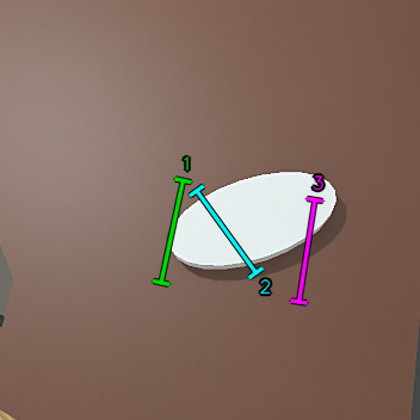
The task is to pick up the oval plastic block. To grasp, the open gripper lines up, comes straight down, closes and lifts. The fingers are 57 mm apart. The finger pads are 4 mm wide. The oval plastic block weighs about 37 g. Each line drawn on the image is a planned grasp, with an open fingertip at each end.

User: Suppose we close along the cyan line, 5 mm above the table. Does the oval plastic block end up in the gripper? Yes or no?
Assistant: Yes
